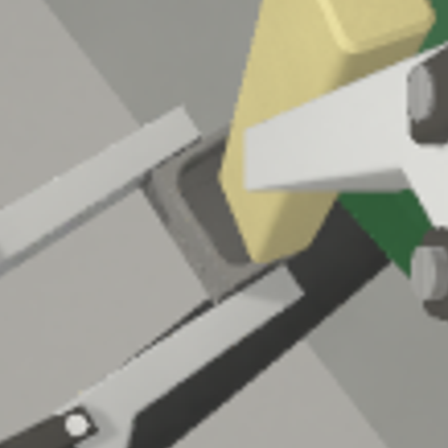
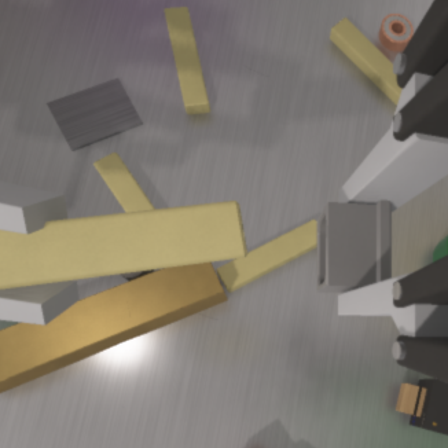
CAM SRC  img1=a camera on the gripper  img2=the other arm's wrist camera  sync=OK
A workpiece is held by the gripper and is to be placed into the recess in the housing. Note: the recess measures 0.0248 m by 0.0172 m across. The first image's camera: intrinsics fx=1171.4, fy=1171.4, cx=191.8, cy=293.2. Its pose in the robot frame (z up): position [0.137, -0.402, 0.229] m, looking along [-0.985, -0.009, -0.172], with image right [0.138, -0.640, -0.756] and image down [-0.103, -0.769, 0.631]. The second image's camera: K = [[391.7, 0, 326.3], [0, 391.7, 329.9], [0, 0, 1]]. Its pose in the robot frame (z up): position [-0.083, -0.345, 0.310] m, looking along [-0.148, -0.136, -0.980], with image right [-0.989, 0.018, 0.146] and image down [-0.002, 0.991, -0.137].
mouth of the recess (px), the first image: [236, 201]
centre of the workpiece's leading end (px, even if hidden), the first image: [264, 209]
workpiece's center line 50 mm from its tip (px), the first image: [306, 101]
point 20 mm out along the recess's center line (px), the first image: [251, 185]
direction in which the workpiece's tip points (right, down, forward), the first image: [-0.06, 0.24, 0.97]
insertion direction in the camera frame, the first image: [-0.11, 0.08, 0.99]
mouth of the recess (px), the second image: [321, 250]
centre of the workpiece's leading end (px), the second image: [243, 229]
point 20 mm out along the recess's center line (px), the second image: [268, 247]
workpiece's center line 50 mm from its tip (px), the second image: [96, 247]
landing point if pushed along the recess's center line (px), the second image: [322, 233]
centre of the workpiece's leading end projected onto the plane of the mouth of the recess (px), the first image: [241, 230]
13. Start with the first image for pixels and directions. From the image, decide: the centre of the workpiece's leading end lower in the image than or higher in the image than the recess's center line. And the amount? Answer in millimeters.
lower, 6.1 mm
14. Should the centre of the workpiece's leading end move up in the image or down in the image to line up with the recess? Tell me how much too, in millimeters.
up, 6.1 mm
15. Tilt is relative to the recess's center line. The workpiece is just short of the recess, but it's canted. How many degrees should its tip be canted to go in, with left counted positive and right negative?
+3°
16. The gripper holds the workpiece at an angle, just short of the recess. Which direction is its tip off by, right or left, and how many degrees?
Right, 3 degrees
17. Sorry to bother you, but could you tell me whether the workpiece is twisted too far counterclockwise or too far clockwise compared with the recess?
Clockwise
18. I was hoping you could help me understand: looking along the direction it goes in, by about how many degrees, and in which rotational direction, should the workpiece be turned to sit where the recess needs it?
13° counterclockwise
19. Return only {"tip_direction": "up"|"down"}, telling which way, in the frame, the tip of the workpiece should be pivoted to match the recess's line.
{"tip_direction": "up"}
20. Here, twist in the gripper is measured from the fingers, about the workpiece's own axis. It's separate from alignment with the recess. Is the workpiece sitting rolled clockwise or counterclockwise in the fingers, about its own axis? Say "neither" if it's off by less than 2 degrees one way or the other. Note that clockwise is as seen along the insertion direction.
counterclockwise
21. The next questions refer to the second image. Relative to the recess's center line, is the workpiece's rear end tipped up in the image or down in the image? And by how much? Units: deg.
down, 10 degrees
